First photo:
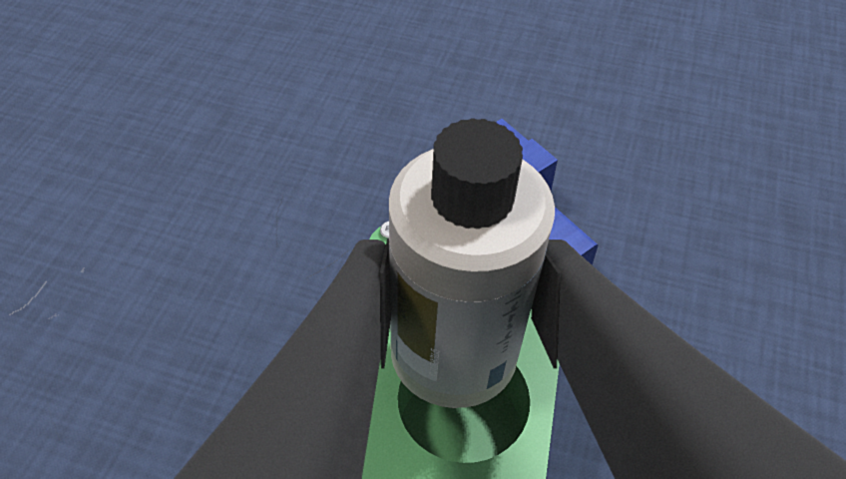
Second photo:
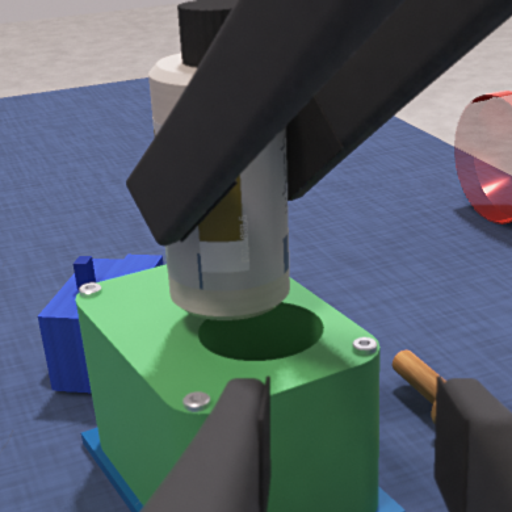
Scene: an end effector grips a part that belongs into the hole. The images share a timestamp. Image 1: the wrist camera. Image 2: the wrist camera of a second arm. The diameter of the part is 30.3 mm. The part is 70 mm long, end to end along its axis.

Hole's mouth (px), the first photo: (463, 398)
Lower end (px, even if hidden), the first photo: (453, 353)
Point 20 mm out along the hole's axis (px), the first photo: (467, 358)
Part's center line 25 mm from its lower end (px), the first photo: (460, 296)
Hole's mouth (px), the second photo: (261, 329)
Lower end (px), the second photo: (230, 297)
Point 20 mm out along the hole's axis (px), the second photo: (256, 256)
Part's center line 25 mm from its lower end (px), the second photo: (224, 202)
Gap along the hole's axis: 7.1 mm
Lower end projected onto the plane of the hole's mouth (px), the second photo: (232, 322)
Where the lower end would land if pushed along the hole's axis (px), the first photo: (452, 366)
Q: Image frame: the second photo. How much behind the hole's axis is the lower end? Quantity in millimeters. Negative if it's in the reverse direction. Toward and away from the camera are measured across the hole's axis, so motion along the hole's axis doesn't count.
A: 5.1
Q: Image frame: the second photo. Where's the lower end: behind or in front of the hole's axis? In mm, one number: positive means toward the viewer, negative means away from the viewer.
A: -5.1
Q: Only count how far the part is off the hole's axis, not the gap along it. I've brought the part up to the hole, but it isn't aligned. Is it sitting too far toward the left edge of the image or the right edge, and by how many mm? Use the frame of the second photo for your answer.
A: The left edge, 7.1 mm
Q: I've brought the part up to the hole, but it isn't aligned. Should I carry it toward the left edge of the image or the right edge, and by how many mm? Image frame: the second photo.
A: The right edge, 7.1 mm
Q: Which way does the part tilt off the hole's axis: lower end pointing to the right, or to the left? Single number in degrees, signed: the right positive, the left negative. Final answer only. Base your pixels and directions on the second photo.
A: -1
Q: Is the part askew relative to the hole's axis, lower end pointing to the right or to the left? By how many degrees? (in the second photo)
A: 1° left
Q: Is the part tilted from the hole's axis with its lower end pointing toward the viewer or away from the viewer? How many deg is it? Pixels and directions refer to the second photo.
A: 1° toward
